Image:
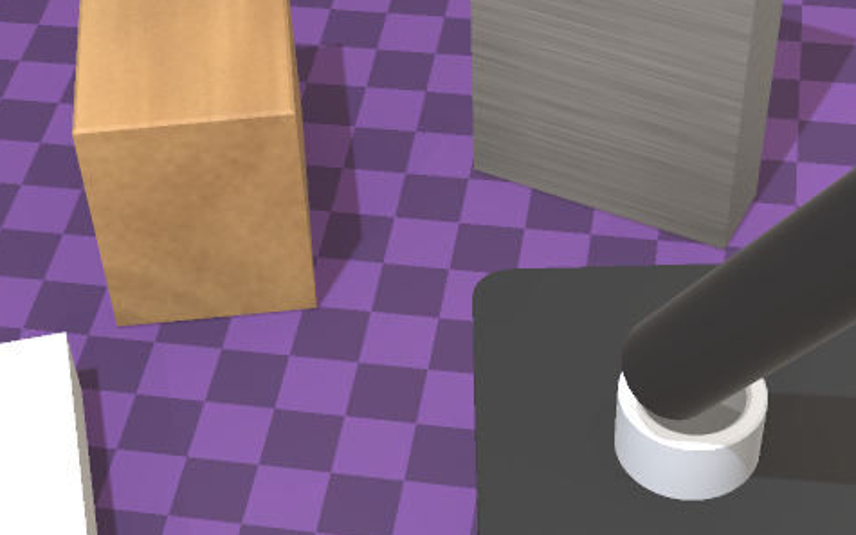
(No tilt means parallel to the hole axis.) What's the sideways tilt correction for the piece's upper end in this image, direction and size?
Left, 26°

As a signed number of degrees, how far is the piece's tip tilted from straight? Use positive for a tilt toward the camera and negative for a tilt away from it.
-19°

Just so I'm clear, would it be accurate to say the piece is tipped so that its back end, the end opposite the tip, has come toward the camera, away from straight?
Yes

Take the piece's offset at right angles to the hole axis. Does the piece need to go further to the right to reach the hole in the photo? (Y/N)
Y

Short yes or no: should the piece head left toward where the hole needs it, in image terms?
No

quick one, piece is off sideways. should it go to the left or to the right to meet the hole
to the right

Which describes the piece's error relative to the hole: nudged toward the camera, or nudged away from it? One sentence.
It's nudged toward the camera.

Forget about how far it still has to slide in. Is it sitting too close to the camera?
Yes
